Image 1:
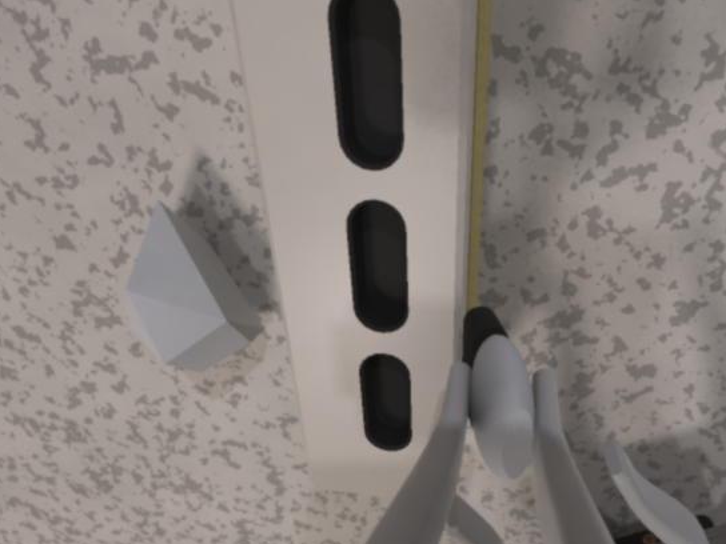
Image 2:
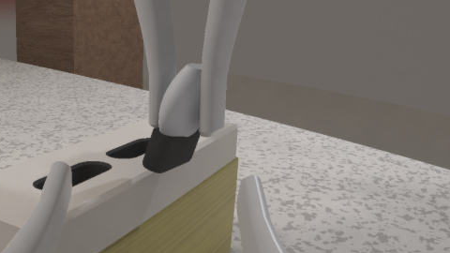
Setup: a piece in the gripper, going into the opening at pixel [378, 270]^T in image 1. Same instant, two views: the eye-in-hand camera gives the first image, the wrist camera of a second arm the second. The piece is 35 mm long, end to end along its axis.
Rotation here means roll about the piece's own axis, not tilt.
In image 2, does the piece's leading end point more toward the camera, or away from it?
Away
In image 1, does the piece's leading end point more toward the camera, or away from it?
Away
